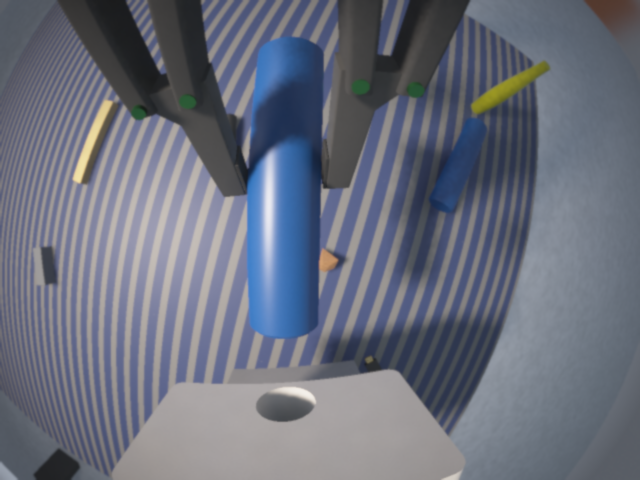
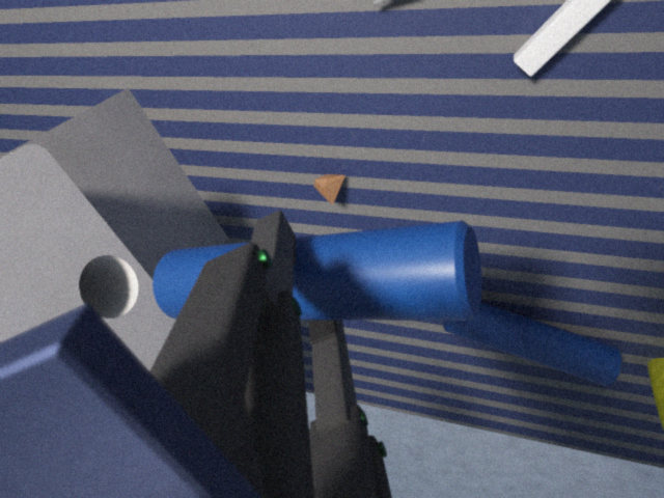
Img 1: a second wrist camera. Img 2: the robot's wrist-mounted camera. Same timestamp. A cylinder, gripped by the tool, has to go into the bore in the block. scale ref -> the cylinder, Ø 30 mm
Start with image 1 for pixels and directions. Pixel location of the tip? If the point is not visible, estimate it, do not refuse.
(284, 325)

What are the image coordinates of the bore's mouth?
(285, 403)

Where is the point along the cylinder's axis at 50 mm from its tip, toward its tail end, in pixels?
(283, 210)

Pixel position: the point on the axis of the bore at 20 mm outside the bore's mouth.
(280, 371)

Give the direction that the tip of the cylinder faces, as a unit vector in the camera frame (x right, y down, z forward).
[-0.02, 1.00, 0.10]

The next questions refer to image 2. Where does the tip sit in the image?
(178, 284)

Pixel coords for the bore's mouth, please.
(110, 286)

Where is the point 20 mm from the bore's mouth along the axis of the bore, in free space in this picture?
(137, 280)

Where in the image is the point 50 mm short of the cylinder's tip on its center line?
(272, 279)

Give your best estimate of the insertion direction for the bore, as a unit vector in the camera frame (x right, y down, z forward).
[-0.86, 0.18, 0.47]

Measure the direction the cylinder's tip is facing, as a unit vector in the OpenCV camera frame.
[-0.88, 0.07, 0.48]

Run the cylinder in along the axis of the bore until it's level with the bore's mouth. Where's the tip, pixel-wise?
(112, 297)

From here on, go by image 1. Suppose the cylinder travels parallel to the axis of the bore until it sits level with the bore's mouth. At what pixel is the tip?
(294, 405)

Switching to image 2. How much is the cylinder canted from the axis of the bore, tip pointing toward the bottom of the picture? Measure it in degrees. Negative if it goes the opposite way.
-6.1

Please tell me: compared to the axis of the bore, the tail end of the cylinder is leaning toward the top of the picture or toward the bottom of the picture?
down

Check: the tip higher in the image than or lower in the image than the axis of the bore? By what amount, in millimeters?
lower, 5.4 mm

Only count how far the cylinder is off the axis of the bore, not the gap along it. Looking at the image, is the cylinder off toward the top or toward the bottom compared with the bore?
It's off toward the bottom of the image.
